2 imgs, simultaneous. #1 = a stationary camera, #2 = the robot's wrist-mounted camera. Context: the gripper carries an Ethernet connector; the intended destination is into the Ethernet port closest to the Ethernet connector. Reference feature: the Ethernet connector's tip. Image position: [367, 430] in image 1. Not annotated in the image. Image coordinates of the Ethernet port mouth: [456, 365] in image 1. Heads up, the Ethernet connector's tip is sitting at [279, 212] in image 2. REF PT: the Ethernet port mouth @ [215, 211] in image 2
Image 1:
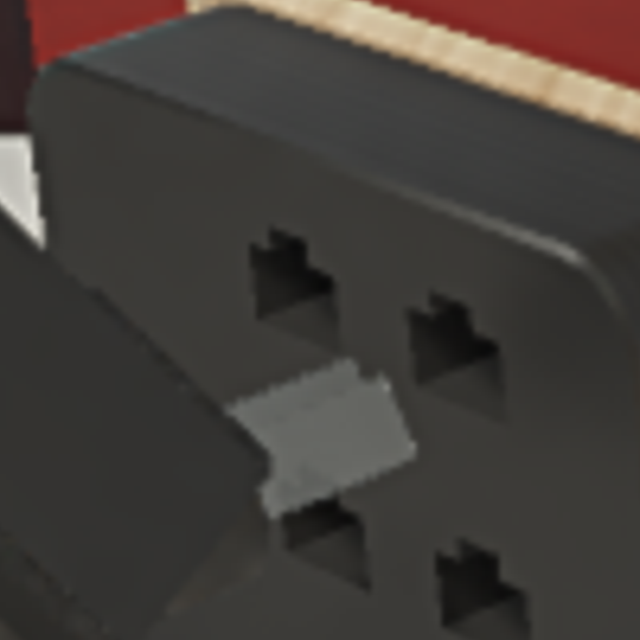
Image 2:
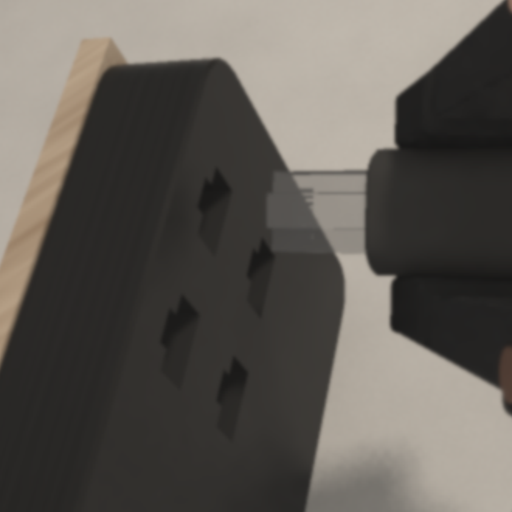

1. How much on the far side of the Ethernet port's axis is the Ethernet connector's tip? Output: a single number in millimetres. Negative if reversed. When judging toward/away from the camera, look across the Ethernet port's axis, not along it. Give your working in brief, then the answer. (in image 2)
Image 2: tip at [279, 212], Ethernet port at [215, 211]
Image 1: tip at [367, 430], Ethernet port at [456, 365]
Let g be the gap along the axis, d the offset away from image 2's camera, and s the offset downward in image 2
s ≈ 0.1 mm
In image 2 it looks 9.5 mm out along the axis: 0.9 g + 0.43 d = 9.5
In image 1 it looks 2.0 mm across the axis (down is positive): 1.0 d + 0.07 s = 2.0
Solving: g = 9.6 mm, d = 2.0 mm
So: +2.0
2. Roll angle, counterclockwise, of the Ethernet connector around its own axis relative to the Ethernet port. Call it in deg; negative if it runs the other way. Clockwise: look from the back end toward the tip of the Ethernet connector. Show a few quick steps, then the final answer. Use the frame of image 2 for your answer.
Across its tip, its midline runs from [278, 251] to [280, 173]
Matched to the Ethernet port, that would run from [271, 246] to [287, 179]
So it's rolled about 29° counterclockwise
So: +29
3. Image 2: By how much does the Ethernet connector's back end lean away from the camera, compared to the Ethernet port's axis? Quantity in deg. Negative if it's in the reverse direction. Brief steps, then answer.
If it were straight, the Ethernet connector would be seen about 68° from end-on
It's seen about 68° from end-on
Its back end leans 68 - 68 = 0°
So: 0
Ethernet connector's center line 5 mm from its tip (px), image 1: [313, 452]
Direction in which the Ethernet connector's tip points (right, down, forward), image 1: [0.73, -0.25, 0.63]
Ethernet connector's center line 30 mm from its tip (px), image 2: [486, 213]
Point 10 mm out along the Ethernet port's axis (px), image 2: [277, 212]
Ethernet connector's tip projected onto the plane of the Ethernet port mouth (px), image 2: [221, 212]
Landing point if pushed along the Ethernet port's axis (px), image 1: [466, 389]
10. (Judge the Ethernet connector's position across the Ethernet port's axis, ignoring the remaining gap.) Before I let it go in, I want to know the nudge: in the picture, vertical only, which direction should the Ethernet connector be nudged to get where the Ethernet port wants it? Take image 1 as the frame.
Up
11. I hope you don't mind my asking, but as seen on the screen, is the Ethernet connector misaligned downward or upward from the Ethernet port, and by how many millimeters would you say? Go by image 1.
Downward, 2.0 mm
